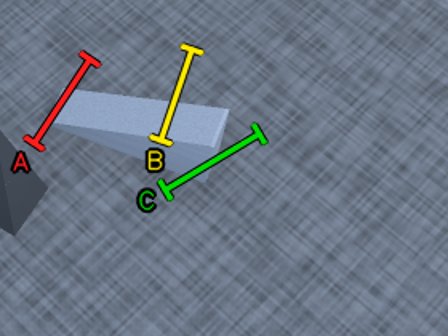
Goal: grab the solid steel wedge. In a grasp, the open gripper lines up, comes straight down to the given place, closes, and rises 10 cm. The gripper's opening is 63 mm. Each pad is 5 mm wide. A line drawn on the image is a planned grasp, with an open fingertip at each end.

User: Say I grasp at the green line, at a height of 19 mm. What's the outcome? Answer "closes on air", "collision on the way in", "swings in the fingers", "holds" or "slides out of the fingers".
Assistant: slides out of the fingers
